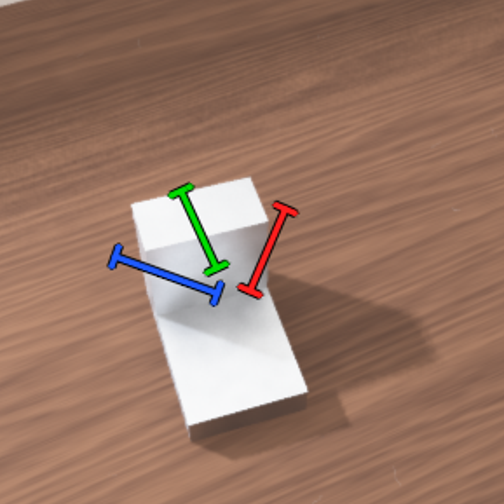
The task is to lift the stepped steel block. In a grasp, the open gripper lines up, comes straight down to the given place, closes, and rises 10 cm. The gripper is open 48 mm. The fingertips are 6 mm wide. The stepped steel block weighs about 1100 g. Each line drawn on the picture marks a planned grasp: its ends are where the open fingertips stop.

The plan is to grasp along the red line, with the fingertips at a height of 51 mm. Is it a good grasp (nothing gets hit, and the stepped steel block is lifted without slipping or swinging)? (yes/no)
no
